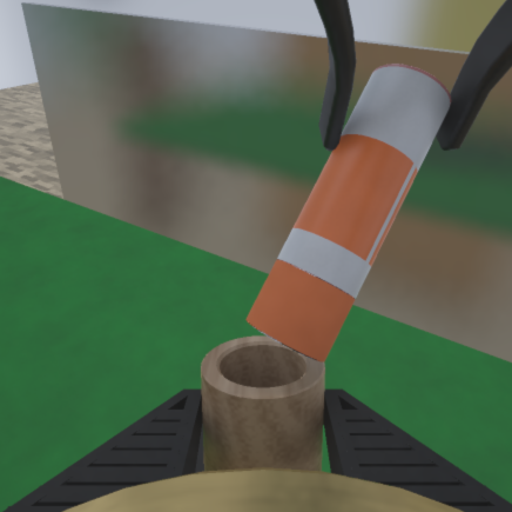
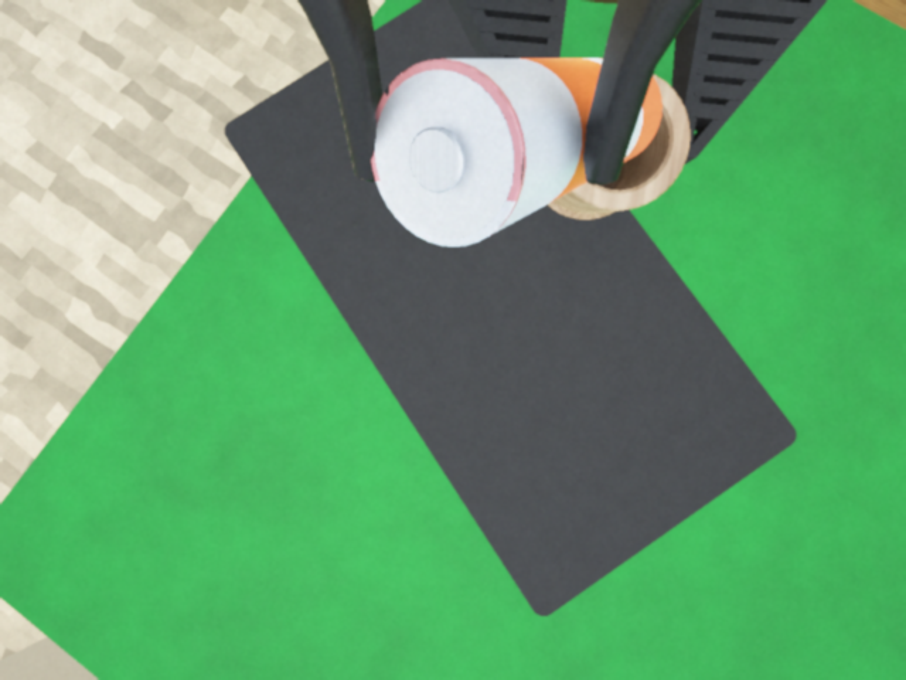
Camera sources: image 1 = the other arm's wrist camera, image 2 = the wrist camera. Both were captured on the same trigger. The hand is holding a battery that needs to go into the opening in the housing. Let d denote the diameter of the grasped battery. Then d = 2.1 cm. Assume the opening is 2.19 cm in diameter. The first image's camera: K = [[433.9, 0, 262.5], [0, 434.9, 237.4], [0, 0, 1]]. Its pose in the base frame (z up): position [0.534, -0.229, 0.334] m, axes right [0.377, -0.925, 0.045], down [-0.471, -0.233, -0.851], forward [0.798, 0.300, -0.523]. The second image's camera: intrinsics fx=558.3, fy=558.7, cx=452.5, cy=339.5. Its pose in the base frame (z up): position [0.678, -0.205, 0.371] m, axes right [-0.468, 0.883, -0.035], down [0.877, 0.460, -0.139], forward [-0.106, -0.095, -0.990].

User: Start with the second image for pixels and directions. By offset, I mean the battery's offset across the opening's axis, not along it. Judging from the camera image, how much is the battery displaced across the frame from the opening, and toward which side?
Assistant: 4.6 mm toward the left
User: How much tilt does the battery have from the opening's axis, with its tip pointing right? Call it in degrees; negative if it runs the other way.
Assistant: 29
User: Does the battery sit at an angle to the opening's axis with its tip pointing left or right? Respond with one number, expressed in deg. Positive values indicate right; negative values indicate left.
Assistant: 29
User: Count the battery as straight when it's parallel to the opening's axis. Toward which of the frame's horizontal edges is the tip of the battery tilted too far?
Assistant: Toward the top edge
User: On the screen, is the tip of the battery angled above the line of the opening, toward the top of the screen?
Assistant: Yes
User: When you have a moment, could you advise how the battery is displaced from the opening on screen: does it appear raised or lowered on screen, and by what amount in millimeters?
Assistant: Raised, 4.5 mm
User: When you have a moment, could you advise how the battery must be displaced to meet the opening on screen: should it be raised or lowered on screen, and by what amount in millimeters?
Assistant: Lowered, 4.5 mm
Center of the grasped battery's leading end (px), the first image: x=284, y=341
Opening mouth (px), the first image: x=262, y=362
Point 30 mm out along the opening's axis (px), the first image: x=262, y=245
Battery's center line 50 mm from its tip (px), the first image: x=375, y=158
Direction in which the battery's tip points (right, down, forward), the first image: [-0.46, 0.88, -0.09]
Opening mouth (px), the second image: x=622, y=140
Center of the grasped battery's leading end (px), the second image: x=611, y=112
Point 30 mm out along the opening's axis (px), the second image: x=668, y=114
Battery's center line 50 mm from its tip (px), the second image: x=512, y=139
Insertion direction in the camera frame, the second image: [0.02, -0.20, 0.98]
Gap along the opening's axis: 7.7 mm
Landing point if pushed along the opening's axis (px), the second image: x=602, y=119
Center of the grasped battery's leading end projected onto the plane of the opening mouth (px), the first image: x=283, y=370
